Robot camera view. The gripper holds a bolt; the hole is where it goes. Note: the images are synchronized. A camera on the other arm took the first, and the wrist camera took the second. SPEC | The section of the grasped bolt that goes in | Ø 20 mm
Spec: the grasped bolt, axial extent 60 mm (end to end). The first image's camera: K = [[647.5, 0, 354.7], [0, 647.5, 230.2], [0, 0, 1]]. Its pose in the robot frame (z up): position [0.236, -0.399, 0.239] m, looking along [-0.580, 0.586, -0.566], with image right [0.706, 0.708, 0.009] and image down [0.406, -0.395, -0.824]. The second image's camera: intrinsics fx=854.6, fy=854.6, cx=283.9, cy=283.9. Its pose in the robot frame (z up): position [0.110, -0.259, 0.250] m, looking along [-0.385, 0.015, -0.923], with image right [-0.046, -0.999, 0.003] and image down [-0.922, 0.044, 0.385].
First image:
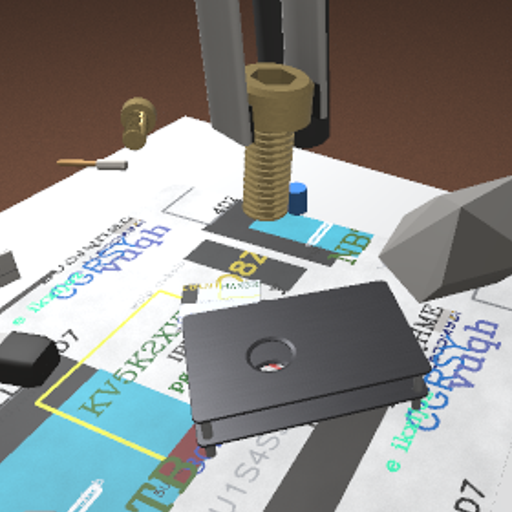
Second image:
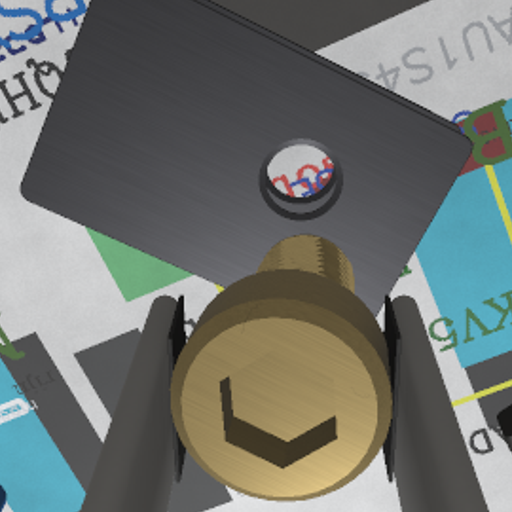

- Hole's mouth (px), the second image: (301, 180)

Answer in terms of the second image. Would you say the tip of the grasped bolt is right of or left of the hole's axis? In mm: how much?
1 mm left

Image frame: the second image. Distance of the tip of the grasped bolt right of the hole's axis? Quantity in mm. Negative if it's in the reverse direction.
-1
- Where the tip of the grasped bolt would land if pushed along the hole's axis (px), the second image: (298, 166)
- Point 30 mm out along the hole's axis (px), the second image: (303, 211)
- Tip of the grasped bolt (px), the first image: (265, 209)

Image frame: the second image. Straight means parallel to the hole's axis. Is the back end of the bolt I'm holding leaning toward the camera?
Yes.

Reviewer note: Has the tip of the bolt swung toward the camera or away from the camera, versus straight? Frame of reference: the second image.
The tip has swung 5.3° away from the camera.

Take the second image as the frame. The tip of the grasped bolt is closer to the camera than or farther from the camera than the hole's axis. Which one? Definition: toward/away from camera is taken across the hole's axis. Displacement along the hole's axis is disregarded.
Closer

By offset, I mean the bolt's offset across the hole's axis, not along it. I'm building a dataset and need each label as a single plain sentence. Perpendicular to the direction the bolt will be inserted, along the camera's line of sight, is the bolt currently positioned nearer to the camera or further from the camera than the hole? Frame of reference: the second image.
It is positioned nearer to the camera.
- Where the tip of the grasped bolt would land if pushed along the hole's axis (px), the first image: (277, 357)
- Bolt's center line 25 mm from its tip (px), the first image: (268, 158)
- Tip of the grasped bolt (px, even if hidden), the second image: (305, 279)

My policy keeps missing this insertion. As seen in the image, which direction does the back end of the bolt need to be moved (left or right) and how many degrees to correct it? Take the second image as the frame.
Right, 4.7 degrees

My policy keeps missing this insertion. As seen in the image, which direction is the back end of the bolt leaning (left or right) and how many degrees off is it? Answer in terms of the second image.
Left, 4.7 degrees
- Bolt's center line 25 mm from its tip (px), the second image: (297, 321)
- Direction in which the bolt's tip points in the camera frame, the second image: [0.09, -0.30, 0.95]
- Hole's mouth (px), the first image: (271, 354)
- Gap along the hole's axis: 89 mm
